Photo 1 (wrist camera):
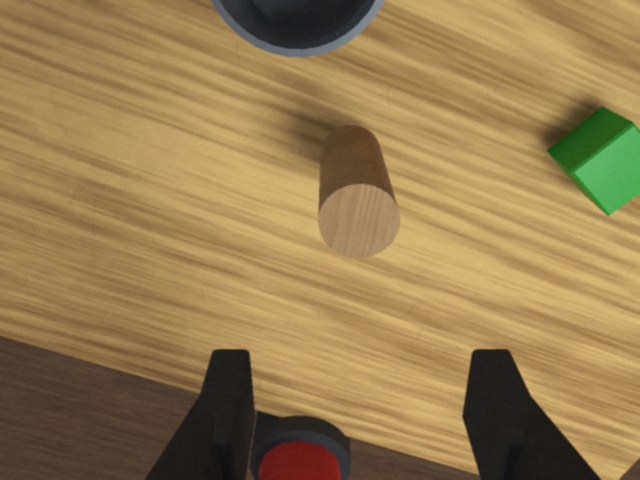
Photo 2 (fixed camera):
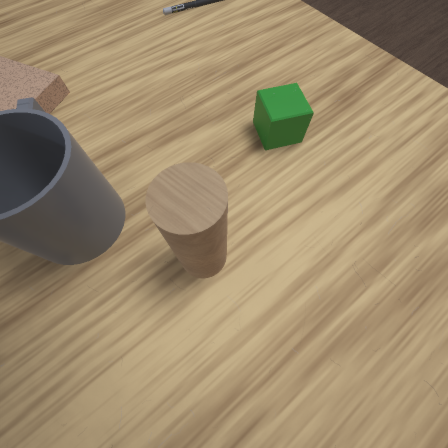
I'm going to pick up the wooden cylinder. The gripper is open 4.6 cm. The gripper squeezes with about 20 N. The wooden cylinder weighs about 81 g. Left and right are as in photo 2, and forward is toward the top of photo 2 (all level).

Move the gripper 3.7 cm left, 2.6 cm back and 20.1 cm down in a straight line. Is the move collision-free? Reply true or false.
true
